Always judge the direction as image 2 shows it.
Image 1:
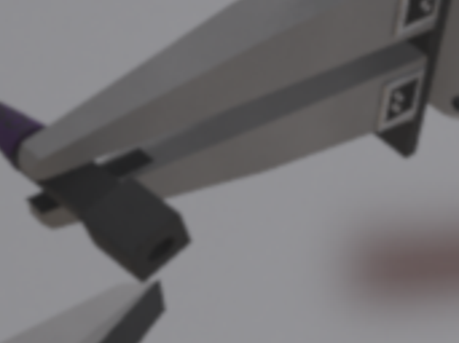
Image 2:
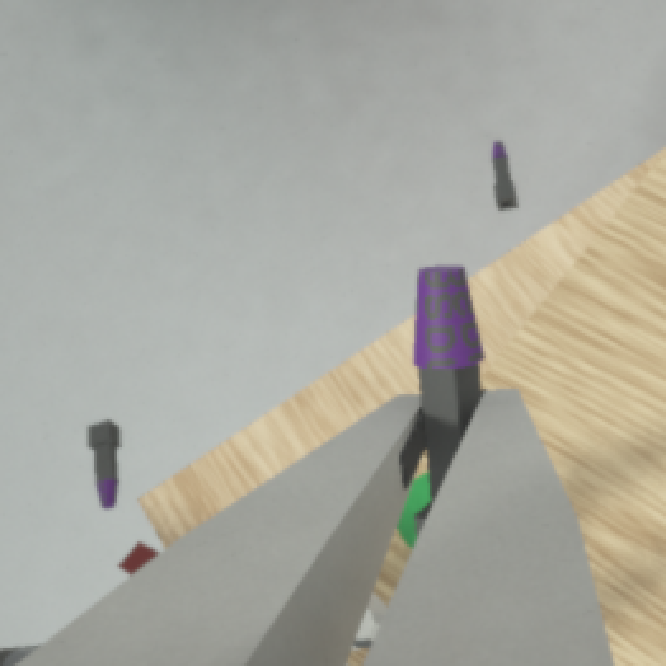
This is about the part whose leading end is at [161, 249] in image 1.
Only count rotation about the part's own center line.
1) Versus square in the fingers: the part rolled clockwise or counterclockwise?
clockwise
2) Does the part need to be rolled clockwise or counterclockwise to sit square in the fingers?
counterclockwise
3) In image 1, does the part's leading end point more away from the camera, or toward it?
toward
